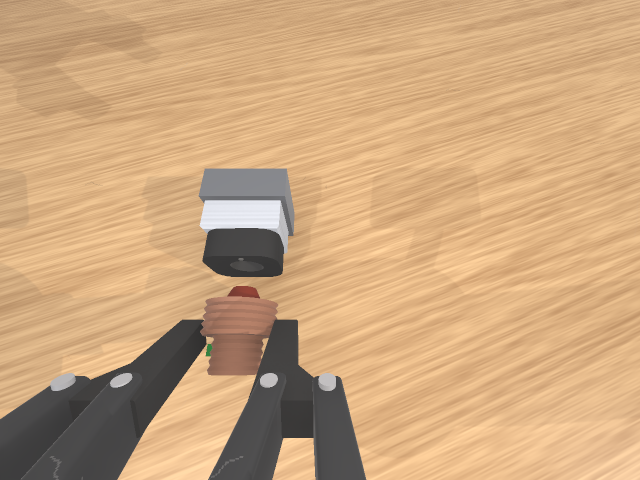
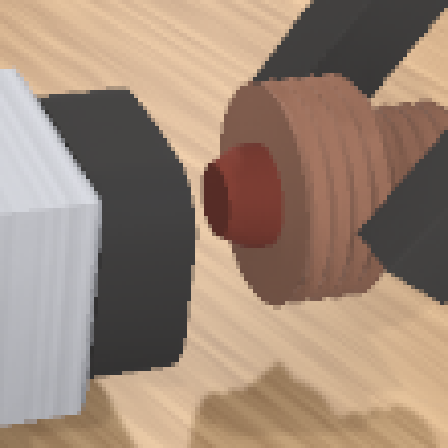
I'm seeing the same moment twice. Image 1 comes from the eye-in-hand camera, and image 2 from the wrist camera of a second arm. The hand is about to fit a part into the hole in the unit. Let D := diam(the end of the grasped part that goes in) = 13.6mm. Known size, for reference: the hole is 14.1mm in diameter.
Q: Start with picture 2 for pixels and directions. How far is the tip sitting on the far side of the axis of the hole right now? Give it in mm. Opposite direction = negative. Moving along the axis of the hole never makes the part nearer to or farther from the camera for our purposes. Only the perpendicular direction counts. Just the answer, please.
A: +0.1
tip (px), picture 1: (244, 288)
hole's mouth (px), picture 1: (247, 266)
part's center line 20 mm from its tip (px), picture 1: (238, 338)
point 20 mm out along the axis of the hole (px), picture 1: (241, 313)
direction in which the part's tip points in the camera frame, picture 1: [0.00, -0.91, 0.42]
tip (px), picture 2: (215, 200)
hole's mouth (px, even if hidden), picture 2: (143, 208)
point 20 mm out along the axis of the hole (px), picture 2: (288, 190)
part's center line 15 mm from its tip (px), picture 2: (322, 187)
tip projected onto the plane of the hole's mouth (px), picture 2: (143, 209)
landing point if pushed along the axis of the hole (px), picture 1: (247, 266)
